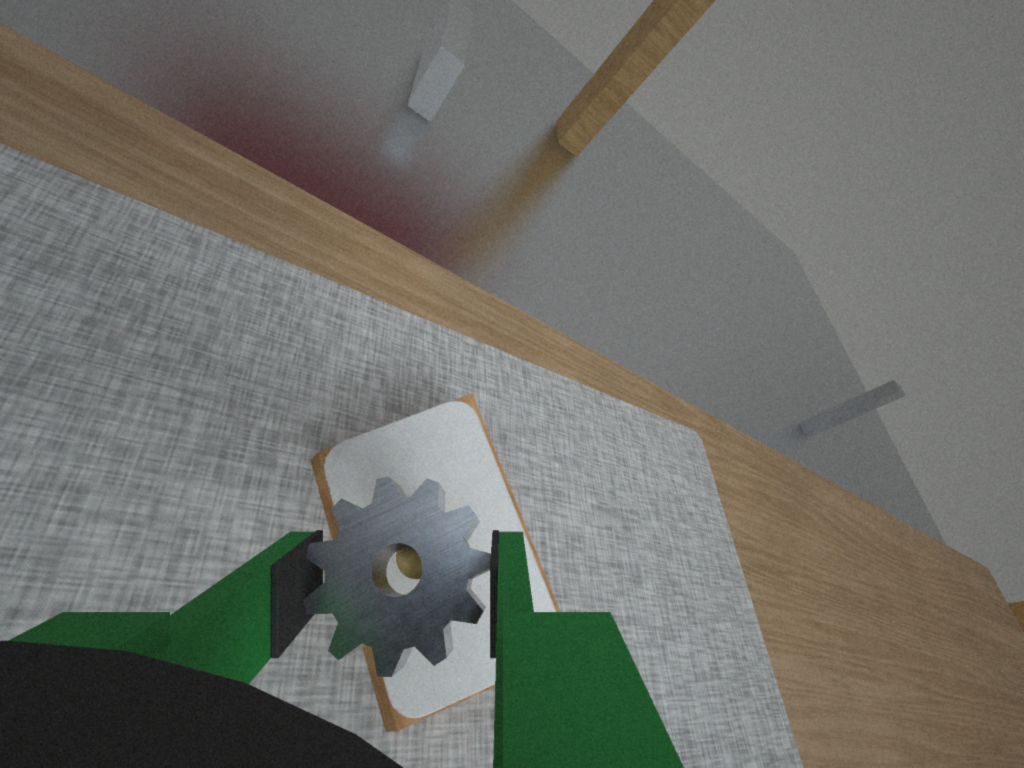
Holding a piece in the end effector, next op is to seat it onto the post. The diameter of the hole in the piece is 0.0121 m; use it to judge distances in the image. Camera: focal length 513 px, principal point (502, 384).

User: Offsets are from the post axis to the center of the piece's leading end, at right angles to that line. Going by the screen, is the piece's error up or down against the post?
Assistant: The error is down on the screen.

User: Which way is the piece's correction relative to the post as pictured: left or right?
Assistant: Right
